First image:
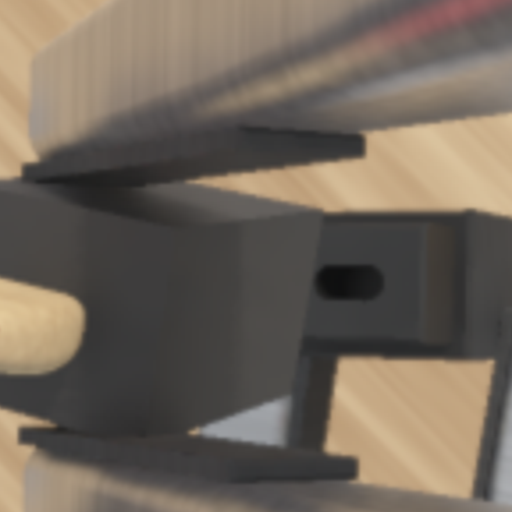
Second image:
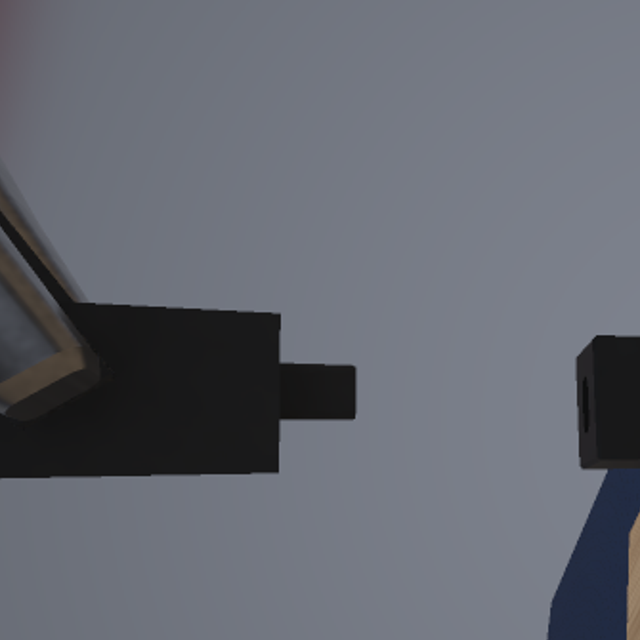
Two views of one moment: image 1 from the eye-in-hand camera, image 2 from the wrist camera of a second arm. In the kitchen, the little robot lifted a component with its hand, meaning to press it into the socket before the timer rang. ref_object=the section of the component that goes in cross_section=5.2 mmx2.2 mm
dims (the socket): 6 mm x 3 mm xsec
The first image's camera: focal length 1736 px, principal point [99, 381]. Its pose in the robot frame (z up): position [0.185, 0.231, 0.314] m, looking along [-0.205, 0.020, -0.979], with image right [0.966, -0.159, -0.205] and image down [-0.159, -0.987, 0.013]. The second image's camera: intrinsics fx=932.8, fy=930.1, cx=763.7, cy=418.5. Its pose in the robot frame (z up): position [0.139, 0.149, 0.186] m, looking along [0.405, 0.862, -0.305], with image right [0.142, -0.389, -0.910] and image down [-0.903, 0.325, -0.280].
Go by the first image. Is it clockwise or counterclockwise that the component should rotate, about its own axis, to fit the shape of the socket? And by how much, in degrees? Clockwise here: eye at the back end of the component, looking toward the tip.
12 degrees counterclockwise
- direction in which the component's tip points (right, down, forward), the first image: [0.48, -0.14, 0.86]
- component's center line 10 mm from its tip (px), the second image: [234, 390]
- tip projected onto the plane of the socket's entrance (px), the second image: [585, 393]
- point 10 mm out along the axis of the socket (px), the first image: [300, 279]
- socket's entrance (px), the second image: [585, 405]
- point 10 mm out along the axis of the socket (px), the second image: [485, 405]

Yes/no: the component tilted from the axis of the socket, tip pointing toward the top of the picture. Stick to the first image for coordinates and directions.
yes

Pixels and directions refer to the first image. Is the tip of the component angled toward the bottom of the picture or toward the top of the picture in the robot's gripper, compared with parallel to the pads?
up
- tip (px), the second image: [355, 392]
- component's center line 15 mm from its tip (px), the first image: [151, 292]
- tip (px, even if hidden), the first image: [251, 272]
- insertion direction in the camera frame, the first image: [0.48, -0.02, 0.87]
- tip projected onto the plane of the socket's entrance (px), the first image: [363, 281]
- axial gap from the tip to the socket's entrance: 2.19 cm
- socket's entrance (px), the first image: [348, 282]

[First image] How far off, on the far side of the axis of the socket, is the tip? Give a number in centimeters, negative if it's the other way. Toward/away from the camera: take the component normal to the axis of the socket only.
-0.13

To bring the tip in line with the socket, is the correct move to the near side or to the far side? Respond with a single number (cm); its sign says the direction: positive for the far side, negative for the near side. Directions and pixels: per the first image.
0.13
